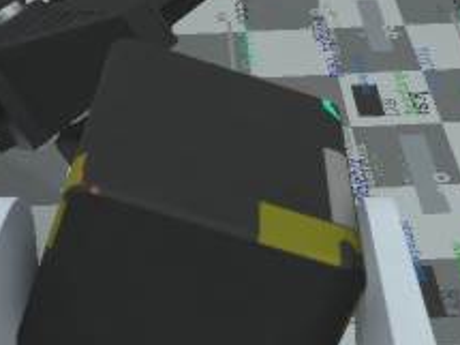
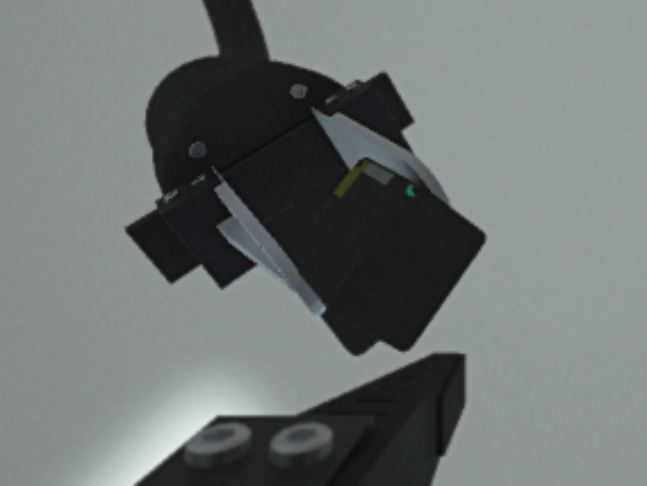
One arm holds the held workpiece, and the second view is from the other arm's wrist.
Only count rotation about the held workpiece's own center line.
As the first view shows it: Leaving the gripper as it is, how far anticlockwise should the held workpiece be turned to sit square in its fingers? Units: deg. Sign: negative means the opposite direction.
20
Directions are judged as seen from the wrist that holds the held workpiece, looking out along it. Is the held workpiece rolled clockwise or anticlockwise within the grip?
clockwise
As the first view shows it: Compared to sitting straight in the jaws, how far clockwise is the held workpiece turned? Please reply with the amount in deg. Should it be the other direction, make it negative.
20
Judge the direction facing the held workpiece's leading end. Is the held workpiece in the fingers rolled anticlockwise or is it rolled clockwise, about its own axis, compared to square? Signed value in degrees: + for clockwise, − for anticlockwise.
-20
